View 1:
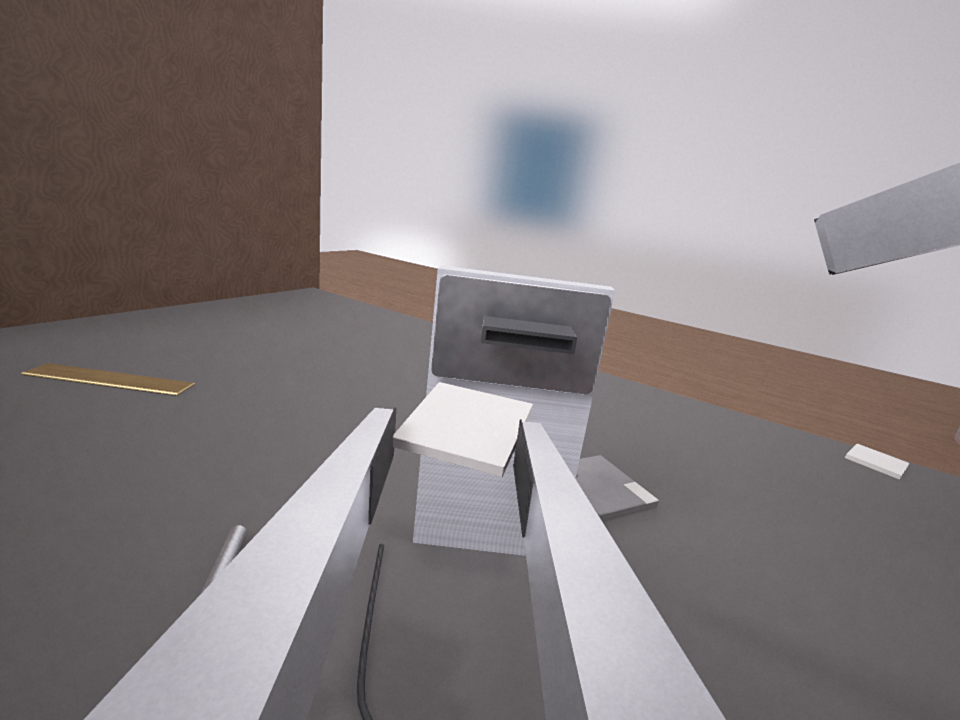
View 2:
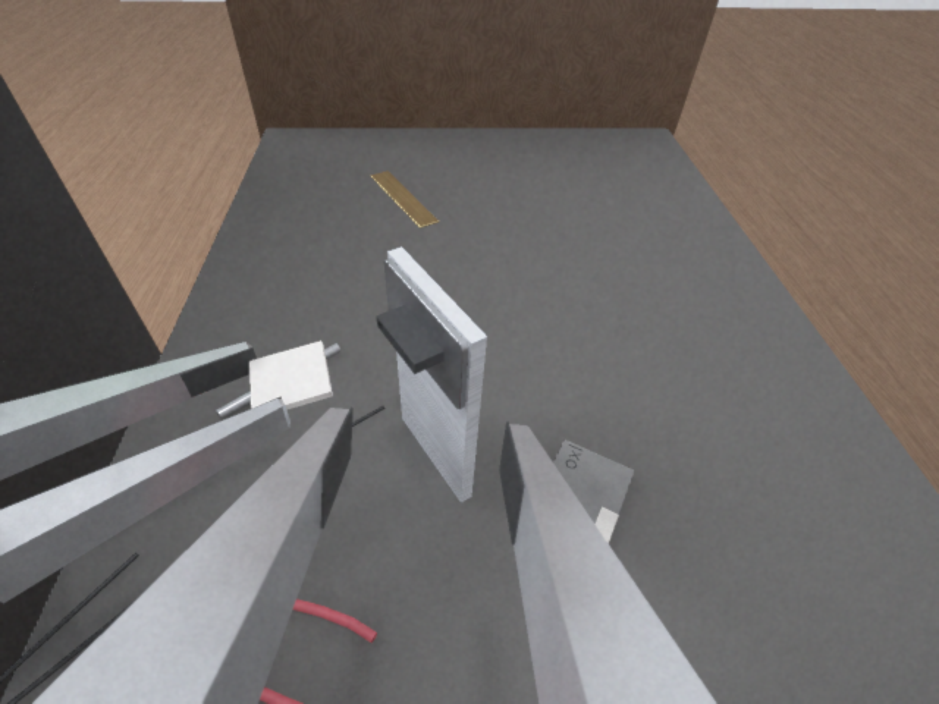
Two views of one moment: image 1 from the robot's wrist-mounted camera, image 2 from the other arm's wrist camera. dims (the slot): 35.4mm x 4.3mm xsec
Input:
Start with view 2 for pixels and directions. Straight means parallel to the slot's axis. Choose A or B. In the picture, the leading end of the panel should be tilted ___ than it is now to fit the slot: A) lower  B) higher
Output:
B
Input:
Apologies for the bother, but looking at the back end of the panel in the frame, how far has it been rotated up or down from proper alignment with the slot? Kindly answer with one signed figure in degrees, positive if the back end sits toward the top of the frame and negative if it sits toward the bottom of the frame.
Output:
+7°
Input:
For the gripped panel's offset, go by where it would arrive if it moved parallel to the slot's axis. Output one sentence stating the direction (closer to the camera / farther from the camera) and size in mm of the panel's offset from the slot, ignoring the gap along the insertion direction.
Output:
The panel is 21 mm farther from the camera.
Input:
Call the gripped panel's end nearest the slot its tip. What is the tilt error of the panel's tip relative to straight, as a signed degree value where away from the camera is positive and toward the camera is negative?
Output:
-16°
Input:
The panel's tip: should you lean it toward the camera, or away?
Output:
away
